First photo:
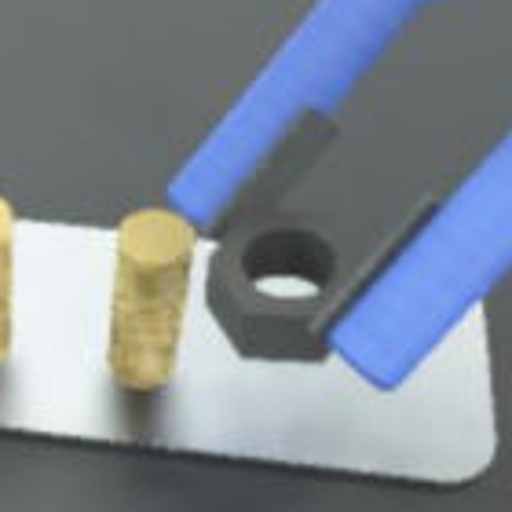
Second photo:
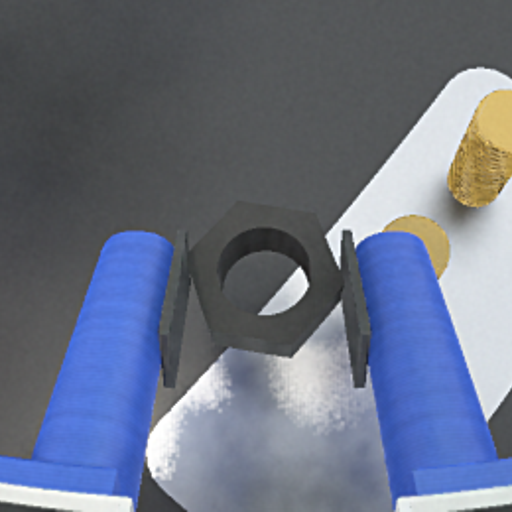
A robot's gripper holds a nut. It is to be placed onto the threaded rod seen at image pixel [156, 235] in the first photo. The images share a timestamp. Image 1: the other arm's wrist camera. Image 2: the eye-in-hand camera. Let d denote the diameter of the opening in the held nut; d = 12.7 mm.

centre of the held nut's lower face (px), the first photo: (283, 310)
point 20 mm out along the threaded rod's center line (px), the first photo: (169, 133)
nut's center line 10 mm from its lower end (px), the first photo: (288, 262)
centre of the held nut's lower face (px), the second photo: (265, 290)
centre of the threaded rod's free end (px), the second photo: (413, 249)
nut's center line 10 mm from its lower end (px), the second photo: (264, 270)
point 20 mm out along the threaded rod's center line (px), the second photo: (433, 211)
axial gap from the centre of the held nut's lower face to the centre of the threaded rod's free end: 1 mm
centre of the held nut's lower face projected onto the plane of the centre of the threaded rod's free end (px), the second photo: (266, 292)
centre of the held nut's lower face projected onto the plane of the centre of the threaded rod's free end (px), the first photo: (282, 315)
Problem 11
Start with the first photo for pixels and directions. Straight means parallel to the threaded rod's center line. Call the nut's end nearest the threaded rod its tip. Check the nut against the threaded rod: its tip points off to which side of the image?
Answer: Right
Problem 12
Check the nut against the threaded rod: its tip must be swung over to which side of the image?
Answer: Left
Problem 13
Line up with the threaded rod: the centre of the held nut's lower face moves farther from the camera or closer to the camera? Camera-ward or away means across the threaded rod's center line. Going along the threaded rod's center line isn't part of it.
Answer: farther
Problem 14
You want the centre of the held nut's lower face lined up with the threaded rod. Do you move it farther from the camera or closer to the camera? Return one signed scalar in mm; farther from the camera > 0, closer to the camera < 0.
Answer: 12
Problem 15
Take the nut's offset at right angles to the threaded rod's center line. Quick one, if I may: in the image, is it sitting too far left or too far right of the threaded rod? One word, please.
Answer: right
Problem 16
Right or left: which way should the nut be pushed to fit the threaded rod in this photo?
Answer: It should be pushed to the left.
